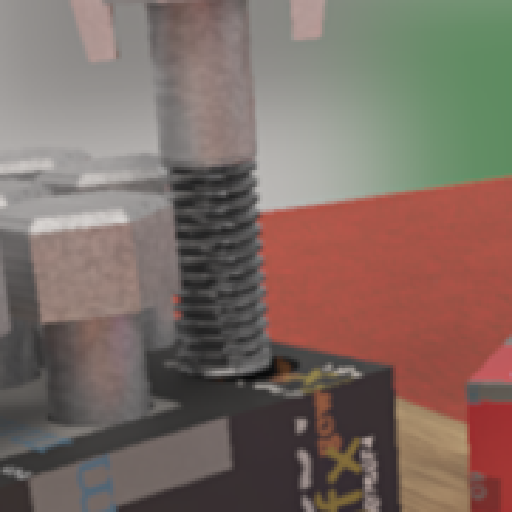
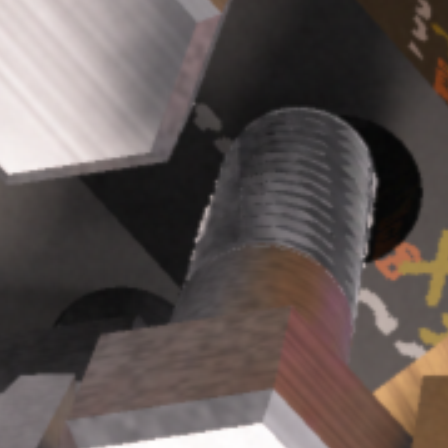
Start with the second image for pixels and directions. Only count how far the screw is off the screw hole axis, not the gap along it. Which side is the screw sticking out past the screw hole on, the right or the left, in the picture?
left

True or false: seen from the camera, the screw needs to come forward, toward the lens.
False

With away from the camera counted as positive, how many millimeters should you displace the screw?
1 mm
